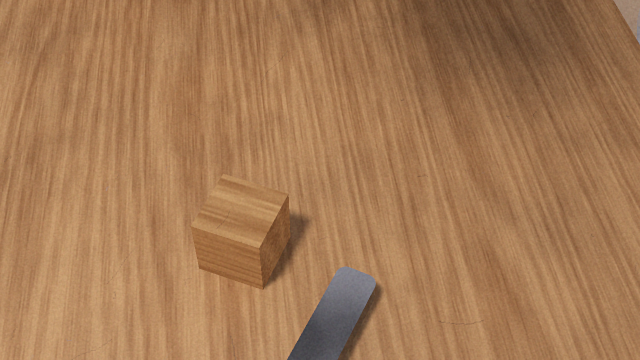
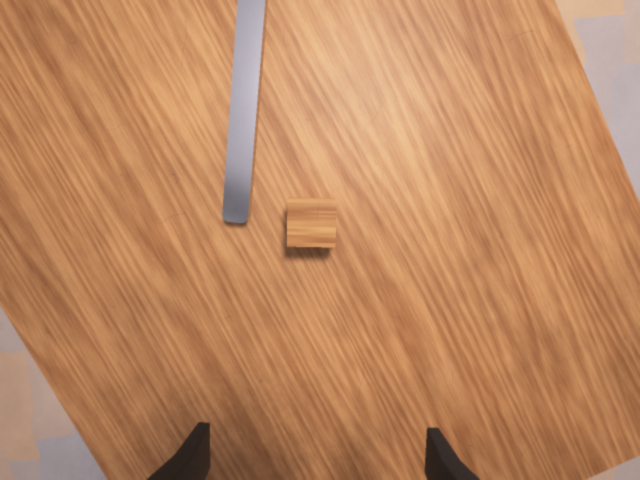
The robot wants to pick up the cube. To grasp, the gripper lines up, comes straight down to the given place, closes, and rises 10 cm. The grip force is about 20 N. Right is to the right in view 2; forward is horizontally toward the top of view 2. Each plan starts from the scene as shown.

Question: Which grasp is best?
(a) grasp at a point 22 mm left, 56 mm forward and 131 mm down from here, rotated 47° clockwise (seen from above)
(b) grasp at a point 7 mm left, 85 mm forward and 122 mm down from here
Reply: (b)
